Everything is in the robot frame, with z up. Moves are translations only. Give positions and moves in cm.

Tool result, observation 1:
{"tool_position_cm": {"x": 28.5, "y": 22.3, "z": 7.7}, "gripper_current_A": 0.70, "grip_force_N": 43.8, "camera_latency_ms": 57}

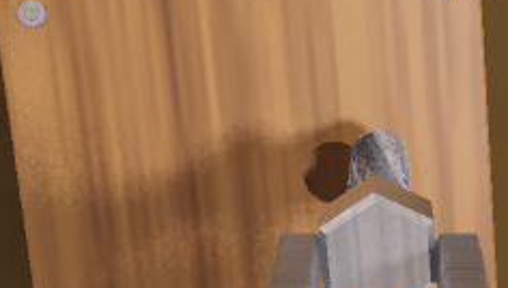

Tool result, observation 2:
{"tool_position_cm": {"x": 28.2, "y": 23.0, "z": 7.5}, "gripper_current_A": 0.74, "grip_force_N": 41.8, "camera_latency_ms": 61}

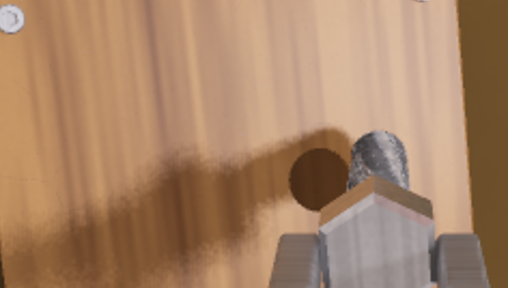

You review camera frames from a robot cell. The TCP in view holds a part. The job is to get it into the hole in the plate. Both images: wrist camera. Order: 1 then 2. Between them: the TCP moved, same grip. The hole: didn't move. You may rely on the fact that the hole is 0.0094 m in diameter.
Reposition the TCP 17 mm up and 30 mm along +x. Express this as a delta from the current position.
{"x": 3.0, "y": 0.0, "z": 1.7}

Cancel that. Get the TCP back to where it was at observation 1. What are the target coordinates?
{"x": 28.5, "y": 22.3, "z": 7.7}
